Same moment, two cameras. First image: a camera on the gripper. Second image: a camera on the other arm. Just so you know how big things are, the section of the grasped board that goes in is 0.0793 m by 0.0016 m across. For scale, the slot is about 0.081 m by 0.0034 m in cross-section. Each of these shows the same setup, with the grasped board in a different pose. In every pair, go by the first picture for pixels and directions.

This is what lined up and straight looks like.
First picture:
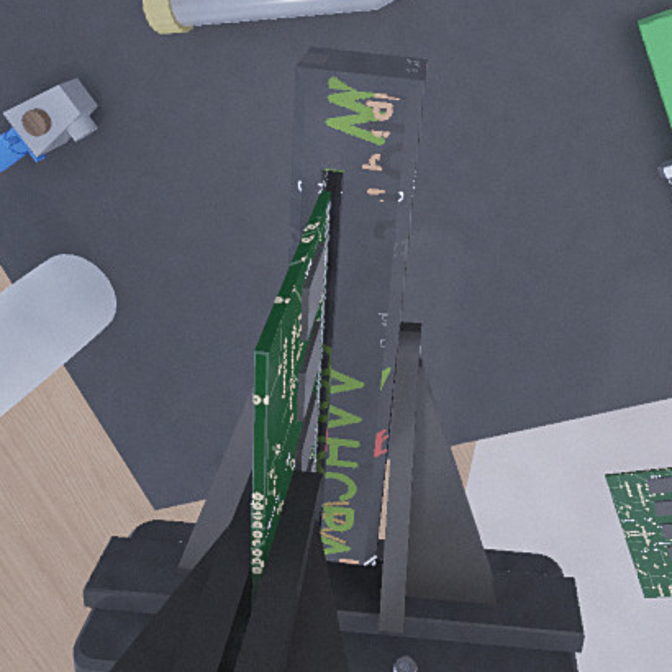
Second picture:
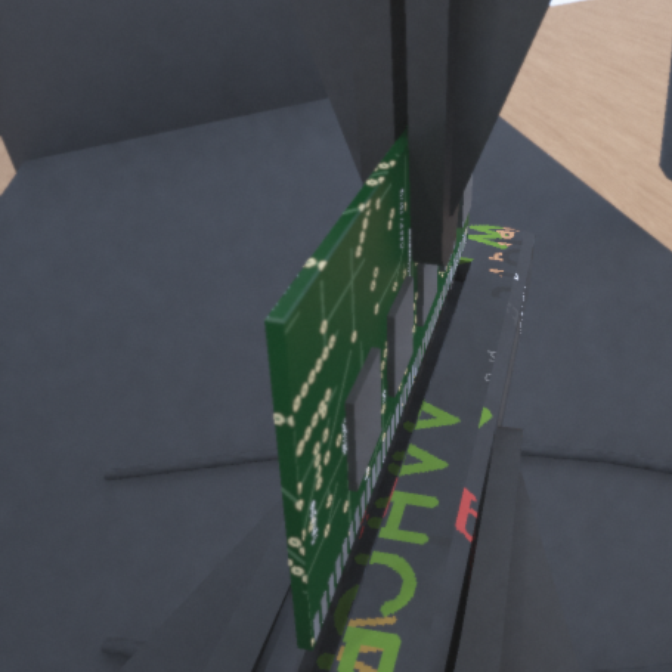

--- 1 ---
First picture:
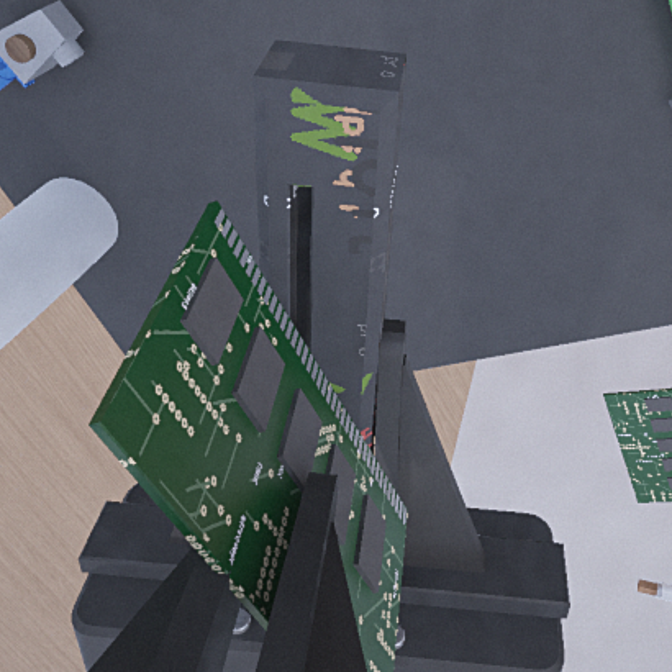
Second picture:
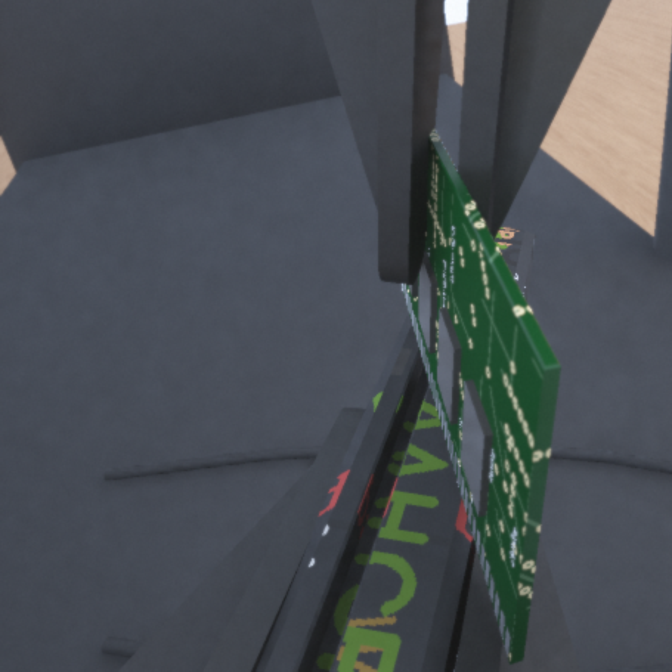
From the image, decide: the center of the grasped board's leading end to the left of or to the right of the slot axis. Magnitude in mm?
3.9 mm right
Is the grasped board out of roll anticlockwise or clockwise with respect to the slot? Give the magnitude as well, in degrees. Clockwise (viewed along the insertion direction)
26° anticlockwise
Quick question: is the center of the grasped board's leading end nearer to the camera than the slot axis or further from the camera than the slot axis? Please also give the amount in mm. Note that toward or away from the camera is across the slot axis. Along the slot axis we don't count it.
1.7 mm nearer
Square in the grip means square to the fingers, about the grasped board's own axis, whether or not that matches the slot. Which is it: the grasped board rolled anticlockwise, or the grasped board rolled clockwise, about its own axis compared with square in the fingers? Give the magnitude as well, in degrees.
26° anticlockwise
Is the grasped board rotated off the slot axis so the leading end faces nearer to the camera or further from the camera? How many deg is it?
0°
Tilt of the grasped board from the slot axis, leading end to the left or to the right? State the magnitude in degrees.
0°

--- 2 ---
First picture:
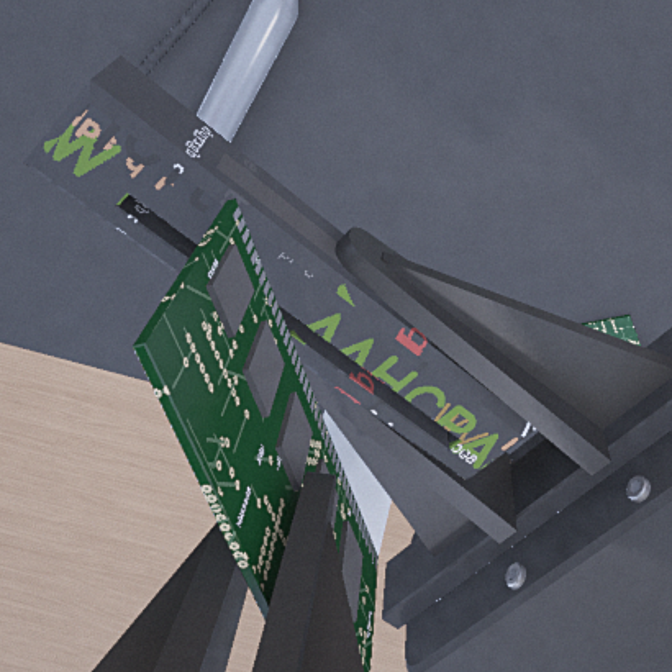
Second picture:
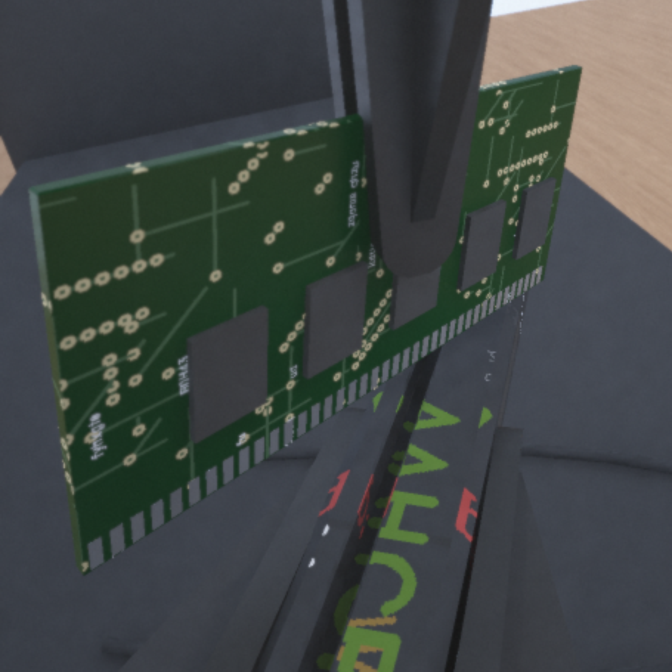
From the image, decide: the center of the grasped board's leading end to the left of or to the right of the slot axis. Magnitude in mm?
3.8 mm right
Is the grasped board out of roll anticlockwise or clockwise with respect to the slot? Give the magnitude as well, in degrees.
30° clockwise
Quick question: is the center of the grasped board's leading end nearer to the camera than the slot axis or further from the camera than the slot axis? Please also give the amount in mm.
5.4 mm further
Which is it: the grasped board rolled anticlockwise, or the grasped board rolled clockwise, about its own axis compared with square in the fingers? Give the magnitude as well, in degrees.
22° anticlockwise
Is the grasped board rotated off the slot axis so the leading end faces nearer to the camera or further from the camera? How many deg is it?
5° further
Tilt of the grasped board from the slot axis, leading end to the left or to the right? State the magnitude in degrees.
1° right

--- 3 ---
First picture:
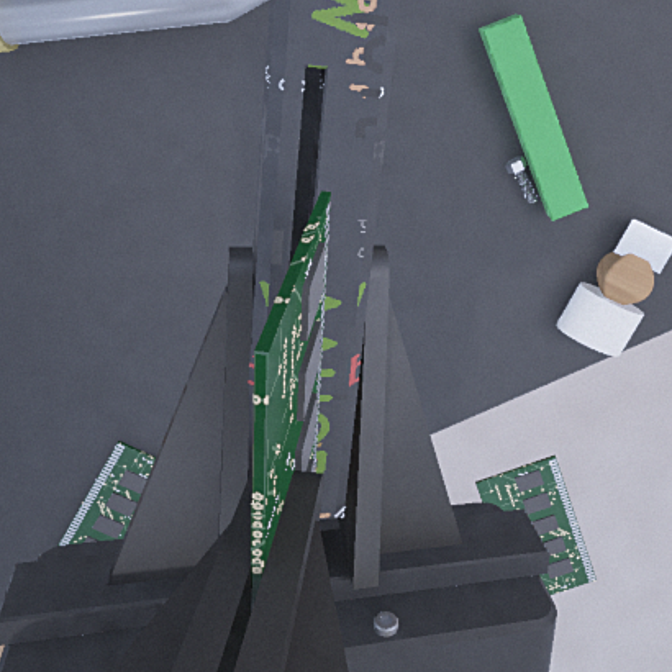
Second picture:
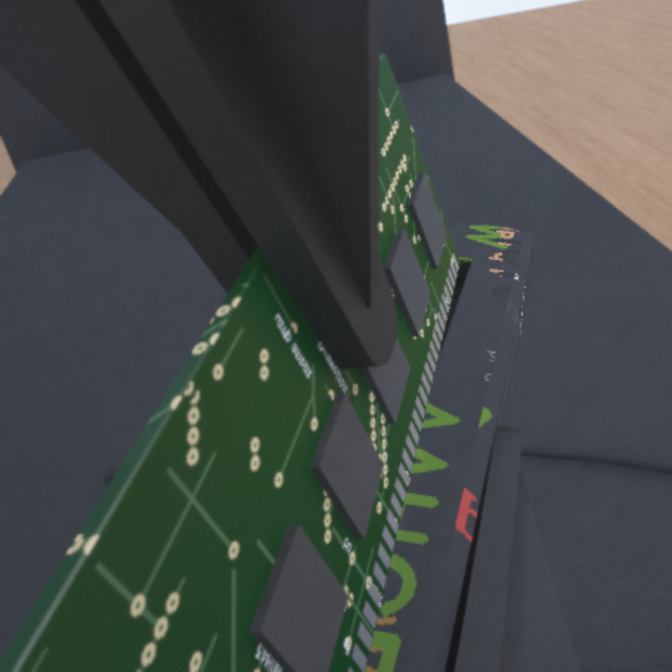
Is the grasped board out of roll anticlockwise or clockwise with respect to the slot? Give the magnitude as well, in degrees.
2° anticlockwise
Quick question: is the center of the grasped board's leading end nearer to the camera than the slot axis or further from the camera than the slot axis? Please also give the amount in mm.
17.1 mm further
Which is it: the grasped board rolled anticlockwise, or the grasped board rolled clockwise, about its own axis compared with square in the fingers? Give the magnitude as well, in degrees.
0°
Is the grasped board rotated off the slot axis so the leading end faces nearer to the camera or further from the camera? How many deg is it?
4° nearer
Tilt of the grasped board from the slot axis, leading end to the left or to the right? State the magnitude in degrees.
18° right

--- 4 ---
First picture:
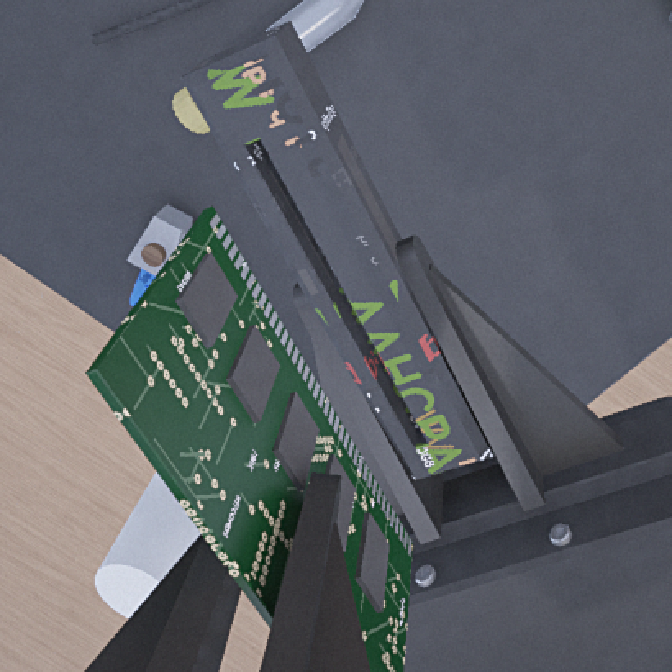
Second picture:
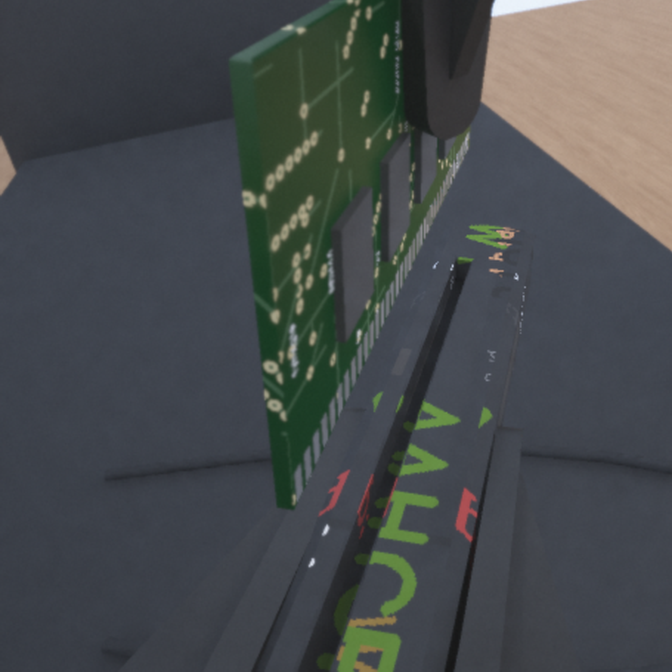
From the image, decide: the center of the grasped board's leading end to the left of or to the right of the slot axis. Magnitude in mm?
0.5 mm left
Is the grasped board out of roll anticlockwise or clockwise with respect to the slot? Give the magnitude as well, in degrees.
0°
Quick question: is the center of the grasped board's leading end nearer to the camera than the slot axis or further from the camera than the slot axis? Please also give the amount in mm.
0.4 mm further
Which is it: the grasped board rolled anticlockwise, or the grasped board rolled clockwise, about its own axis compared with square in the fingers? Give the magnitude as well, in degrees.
30° anticlockwise
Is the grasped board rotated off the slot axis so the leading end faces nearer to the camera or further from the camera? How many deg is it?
0°
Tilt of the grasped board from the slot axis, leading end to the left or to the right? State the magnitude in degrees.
0°
